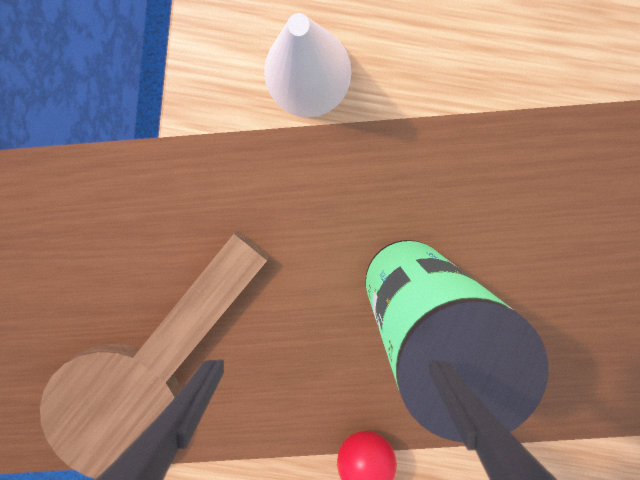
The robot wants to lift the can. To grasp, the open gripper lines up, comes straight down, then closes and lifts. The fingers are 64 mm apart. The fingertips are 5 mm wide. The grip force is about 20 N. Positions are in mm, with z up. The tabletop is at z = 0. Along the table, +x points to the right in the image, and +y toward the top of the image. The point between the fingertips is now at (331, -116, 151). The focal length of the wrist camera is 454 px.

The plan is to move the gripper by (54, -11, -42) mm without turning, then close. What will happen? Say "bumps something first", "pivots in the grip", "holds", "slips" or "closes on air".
holds

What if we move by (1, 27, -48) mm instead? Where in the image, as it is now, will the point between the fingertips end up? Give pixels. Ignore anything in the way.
(329, 252)

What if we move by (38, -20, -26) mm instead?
(428, 388)

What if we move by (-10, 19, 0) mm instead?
(293, 308)

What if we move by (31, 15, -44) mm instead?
(403, 282)
